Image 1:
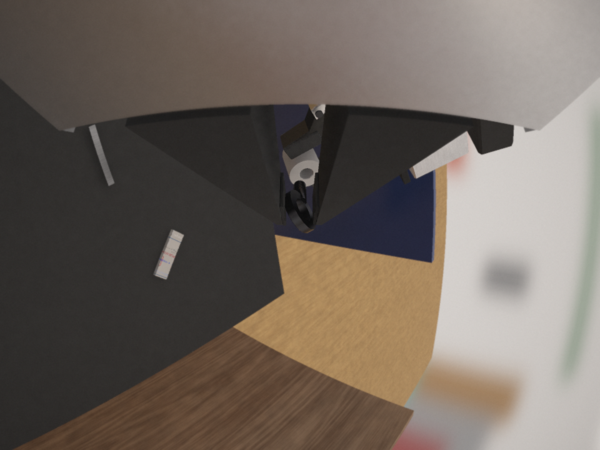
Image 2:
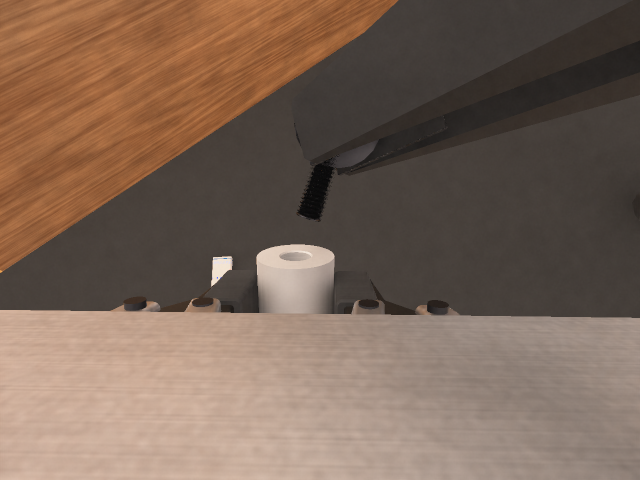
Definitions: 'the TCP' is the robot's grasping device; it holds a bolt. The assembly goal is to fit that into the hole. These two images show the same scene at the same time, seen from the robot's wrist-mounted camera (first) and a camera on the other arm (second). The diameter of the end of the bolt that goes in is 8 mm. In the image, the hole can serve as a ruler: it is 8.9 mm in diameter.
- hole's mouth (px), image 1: (306, 173)
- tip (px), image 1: (299, 185)
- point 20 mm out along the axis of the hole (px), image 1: (314, 194)
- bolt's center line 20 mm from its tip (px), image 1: (299, 203)
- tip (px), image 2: (308, 217)
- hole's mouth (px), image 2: (295, 255)
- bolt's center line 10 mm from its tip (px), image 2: (318, 185)
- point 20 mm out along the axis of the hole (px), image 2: (294, 186)
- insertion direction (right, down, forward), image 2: [0.00, 0.96, 0.27]
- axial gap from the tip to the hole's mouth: 10 mm
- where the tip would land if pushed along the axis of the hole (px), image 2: (308, 249)
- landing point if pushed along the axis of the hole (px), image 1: (296, 175)

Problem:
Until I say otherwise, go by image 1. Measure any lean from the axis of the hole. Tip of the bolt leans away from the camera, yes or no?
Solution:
Yes

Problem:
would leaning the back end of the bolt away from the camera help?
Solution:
yes

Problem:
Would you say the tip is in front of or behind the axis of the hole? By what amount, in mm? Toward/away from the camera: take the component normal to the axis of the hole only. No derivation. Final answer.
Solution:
2 mm in front

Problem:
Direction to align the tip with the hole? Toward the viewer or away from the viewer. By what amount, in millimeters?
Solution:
2 mm away

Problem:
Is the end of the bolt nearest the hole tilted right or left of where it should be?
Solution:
right

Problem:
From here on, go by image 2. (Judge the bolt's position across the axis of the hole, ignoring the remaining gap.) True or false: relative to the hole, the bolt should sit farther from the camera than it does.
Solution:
False

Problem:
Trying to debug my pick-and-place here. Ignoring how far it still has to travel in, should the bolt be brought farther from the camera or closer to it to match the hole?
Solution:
Closer
